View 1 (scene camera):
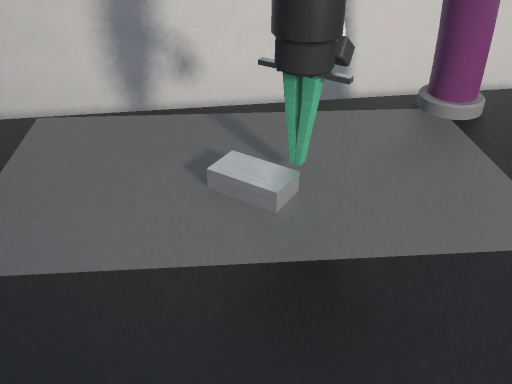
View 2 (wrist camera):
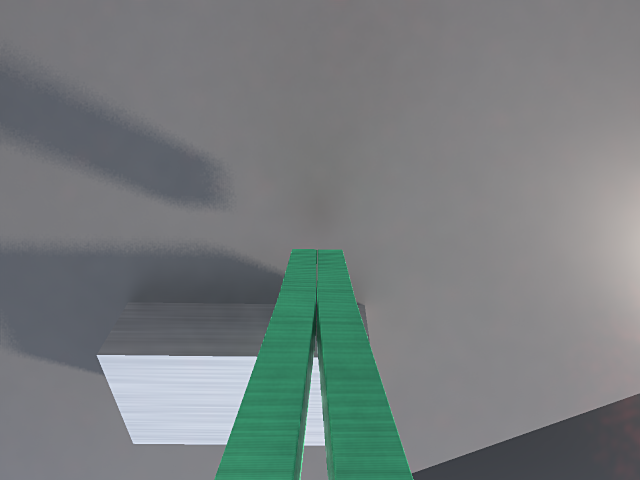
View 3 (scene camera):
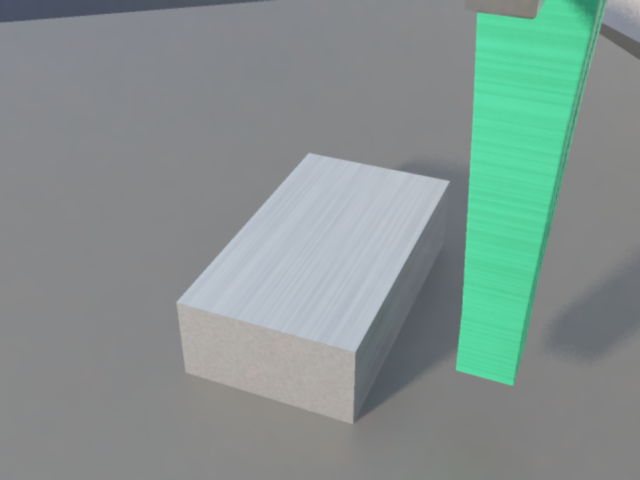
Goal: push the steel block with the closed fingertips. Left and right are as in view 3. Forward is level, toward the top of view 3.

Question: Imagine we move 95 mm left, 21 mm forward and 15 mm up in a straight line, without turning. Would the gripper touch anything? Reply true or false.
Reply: true
